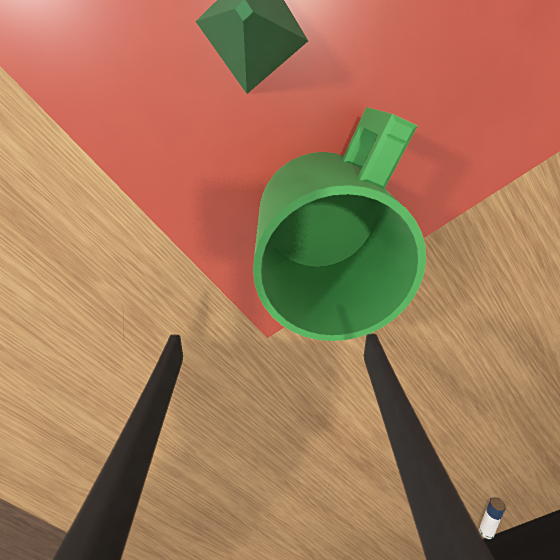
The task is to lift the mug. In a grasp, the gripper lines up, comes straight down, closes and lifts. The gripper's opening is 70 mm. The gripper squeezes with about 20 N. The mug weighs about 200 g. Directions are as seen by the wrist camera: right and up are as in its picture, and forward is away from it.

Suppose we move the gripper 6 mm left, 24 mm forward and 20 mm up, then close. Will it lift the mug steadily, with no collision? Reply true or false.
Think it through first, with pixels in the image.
Open fingertips: [182, 291] and [339, 291]
Their height above the table: 85 mm
Way in: clear.
Between the pads: nothing. They close 3 mm short of it.
Answer: false
